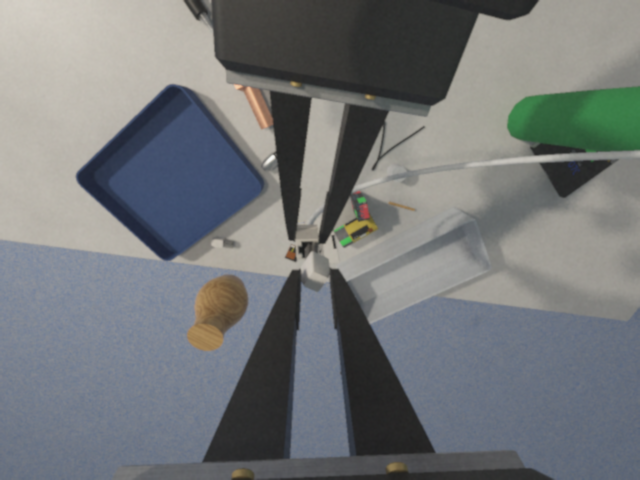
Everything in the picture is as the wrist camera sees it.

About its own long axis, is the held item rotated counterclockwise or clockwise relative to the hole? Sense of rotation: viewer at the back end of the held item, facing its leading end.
Clockwise

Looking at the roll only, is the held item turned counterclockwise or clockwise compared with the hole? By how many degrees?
Clockwise, 31 degrees

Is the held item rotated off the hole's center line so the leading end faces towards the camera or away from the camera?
Towards

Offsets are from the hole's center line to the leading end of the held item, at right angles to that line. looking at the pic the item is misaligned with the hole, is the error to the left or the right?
to the right

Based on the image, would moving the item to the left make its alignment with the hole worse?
No

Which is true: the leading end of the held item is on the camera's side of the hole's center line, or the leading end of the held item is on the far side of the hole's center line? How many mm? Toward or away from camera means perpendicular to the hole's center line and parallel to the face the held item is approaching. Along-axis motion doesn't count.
0 mm

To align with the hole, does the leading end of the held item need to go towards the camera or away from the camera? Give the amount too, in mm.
0 mm

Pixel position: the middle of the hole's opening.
(307, 249)

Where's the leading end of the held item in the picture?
(314, 249)

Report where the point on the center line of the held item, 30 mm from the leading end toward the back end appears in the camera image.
(315, 278)

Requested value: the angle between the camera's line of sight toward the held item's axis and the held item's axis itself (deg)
32 degrees

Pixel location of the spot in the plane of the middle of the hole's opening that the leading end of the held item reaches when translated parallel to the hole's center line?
(314, 249)

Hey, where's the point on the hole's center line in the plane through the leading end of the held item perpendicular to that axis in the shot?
(307, 250)
